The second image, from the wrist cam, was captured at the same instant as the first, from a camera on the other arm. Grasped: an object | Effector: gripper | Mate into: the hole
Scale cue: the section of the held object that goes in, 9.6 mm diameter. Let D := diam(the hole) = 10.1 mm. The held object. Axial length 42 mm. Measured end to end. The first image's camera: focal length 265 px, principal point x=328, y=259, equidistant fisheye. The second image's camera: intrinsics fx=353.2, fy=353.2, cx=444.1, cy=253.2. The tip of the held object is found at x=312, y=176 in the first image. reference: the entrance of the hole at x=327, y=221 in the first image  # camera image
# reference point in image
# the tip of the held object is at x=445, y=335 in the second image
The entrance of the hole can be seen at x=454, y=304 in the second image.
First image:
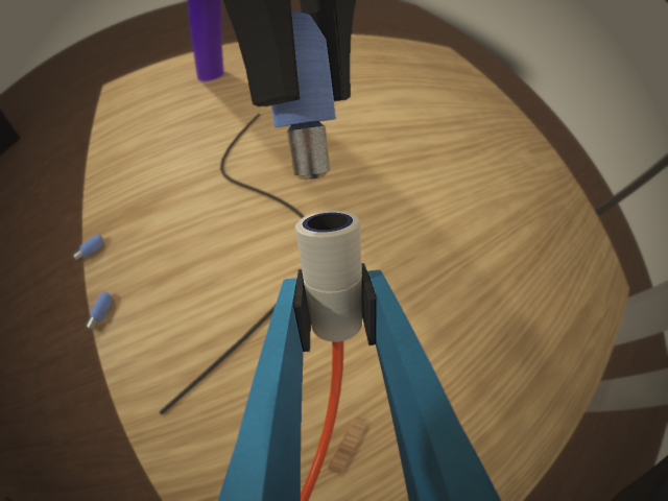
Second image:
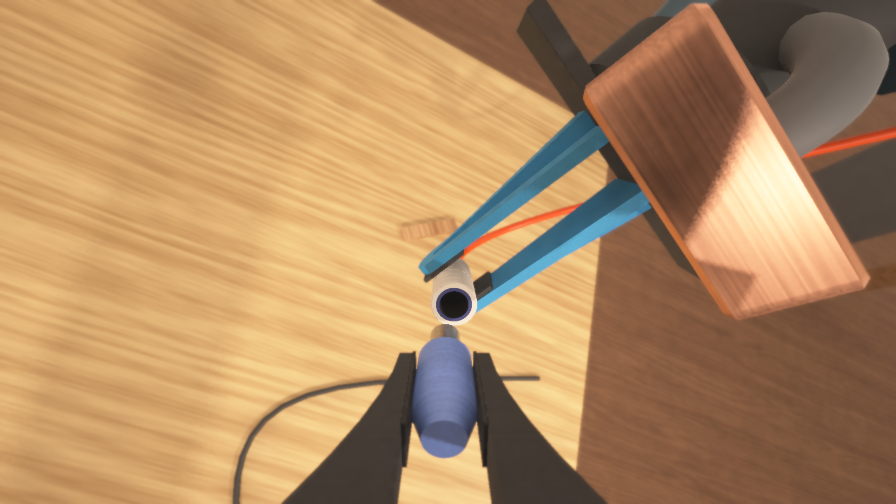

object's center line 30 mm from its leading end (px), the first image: x=297, y=62
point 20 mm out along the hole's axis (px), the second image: x=455, y=332
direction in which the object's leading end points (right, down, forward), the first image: [0.12, 0.87, 0.47]
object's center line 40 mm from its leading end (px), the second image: x=444, y=431
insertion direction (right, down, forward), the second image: [0.00, -0.25, 0.97]

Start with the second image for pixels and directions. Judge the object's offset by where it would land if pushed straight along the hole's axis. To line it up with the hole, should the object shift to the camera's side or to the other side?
the camera's side

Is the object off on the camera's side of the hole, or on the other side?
the other side
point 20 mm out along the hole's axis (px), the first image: x=319, y=140
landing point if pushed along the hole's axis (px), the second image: x=445, y=321

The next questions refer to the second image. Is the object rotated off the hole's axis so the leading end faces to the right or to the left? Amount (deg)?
0 deg
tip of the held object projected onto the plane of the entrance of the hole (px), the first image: x=316, y=213
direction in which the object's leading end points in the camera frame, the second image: [0.01, -0.30, 0.96]

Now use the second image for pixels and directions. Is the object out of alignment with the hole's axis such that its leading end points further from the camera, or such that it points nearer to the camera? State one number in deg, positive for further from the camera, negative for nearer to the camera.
-2
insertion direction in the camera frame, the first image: [0.08, 0.86, 0.50]

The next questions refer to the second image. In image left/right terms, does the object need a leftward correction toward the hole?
No

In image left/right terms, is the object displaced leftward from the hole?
Yes
